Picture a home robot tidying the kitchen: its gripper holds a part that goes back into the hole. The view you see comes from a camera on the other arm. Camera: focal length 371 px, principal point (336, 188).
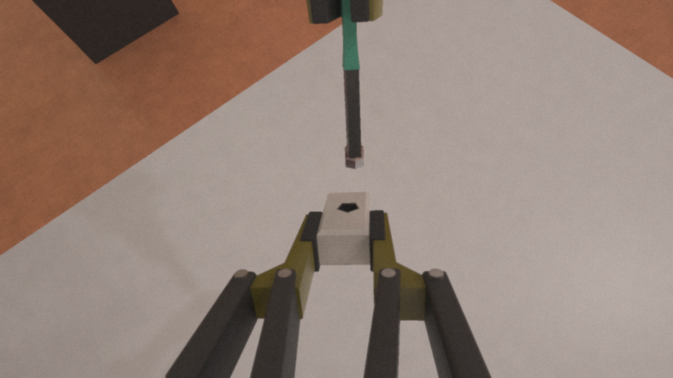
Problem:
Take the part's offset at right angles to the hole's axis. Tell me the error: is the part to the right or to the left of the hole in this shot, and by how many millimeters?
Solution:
To the right, 4 millimeters
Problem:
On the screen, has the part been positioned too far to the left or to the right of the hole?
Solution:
It has been positioned too far to the right.
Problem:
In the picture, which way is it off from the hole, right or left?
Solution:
right
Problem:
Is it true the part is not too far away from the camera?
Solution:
No
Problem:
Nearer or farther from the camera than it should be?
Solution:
farther
